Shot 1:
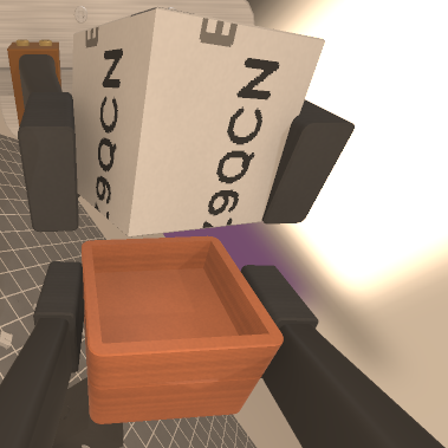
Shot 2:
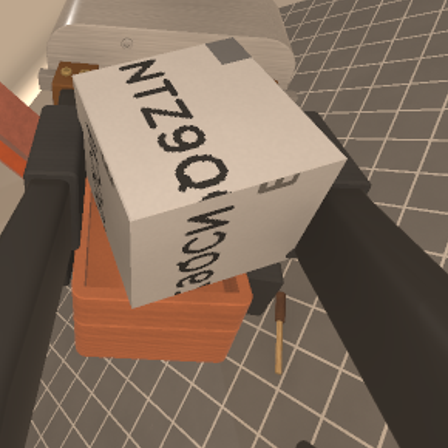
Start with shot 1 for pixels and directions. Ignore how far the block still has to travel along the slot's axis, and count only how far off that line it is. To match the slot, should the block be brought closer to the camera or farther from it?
Closer
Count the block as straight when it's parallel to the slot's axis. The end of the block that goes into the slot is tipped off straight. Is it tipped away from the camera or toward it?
toward
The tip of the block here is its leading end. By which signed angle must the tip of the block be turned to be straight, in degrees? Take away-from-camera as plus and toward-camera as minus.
+10°
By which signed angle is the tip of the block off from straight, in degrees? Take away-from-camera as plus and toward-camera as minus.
-10°
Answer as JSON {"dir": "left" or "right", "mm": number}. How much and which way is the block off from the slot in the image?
{"dir": "left", "mm": 6.0}
